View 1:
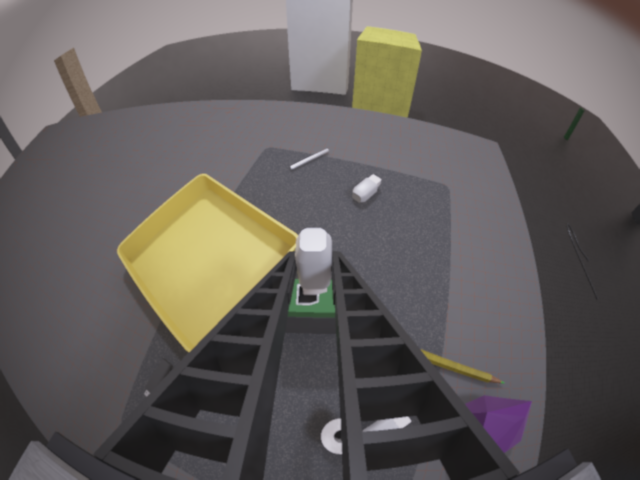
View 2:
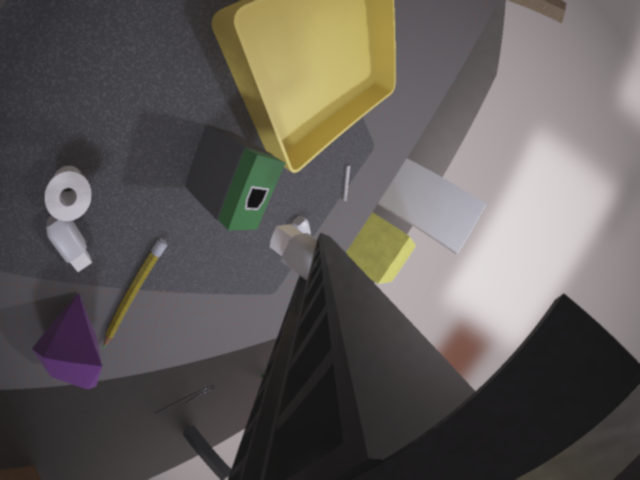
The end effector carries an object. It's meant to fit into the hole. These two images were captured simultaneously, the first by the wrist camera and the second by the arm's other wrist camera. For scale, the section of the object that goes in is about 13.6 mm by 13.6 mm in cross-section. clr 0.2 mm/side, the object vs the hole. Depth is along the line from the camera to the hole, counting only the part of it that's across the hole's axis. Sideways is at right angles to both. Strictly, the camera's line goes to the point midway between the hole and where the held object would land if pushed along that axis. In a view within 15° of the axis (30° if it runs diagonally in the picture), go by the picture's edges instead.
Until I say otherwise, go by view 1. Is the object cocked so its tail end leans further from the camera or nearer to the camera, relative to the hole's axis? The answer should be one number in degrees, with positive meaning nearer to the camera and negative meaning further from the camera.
-6
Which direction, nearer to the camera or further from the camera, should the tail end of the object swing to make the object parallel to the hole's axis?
Nearer
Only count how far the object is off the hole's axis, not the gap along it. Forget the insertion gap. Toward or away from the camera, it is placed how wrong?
Too much toward the camera
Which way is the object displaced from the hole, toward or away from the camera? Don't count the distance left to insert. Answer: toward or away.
toward
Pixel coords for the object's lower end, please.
(315, 284)
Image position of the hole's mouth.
(307, 294)
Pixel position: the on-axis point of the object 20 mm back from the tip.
(314, 266)
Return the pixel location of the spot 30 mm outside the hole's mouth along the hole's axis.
(305, 277)
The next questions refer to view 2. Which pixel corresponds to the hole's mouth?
(256, 198)
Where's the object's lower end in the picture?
(278, 235)
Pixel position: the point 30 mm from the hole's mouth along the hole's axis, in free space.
(286, 222)
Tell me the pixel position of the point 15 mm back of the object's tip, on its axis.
(299, 249)
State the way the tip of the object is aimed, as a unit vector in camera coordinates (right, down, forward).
[-0.79, -0.52, 0.32]
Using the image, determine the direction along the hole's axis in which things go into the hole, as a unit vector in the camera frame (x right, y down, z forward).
[-0.73, -0.54, 0.42]
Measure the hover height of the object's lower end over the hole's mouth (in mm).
33.0
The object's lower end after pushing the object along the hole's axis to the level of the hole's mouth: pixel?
(245, 207)
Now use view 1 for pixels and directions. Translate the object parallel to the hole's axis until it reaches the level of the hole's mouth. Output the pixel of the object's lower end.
(316, 302)
